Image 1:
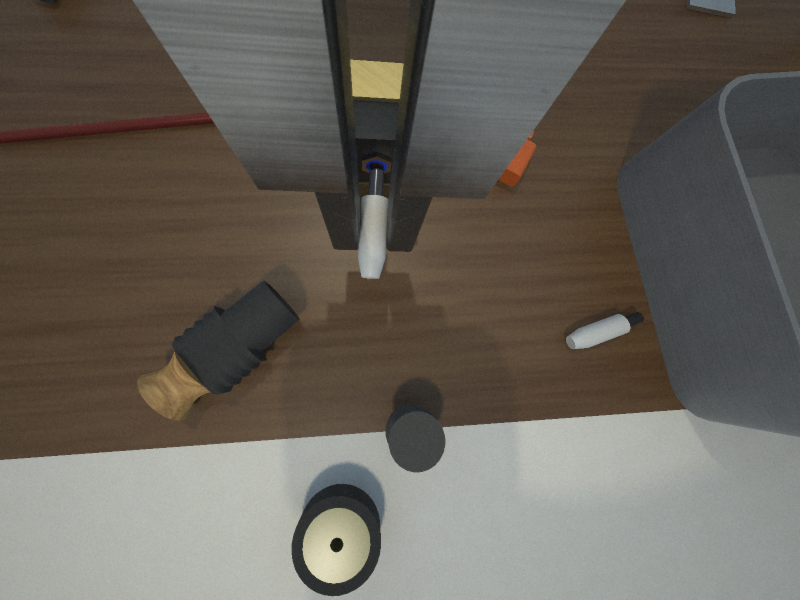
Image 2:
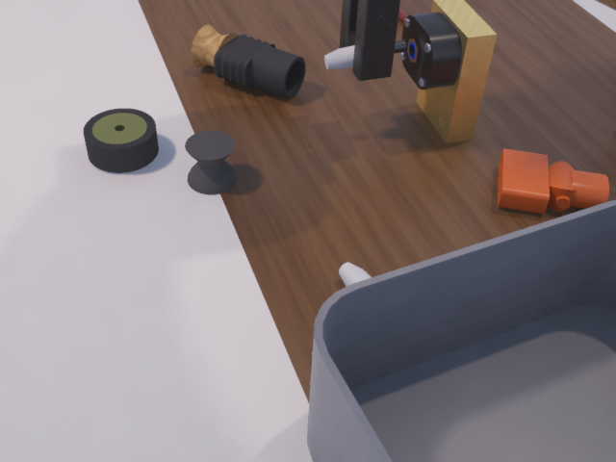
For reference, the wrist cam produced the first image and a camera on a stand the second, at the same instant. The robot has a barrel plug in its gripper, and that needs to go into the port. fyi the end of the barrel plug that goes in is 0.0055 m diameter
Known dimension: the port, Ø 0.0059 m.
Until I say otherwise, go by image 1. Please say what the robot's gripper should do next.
Tilt the barrel plug's back end 2° to the right and 7° toward the viewer, pivoting on its tip. Move the barrel plug 3.5 mm away from the viewer. Then slide it straight in.
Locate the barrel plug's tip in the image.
(376, 170)
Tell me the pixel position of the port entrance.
(376, 166)
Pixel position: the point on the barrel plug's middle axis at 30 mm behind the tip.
(372, 250)
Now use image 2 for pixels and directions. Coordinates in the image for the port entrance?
(412, 50)
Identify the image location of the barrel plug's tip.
(406, 45)
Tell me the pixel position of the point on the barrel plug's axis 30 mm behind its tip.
(346, 58)
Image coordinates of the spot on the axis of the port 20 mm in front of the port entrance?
(373, 55)
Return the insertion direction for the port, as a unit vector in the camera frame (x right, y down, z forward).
[0.96, -0.17, 0.23]
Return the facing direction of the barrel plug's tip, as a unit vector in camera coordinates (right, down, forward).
[0.97, -0.23, 0.11]
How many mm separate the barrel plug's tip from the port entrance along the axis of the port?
3.9 mm
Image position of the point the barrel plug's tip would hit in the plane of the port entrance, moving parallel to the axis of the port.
(413, 44)
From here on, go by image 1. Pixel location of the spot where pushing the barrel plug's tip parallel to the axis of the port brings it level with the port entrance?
(377, 161)
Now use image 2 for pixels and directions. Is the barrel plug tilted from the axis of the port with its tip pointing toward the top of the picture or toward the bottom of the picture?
up
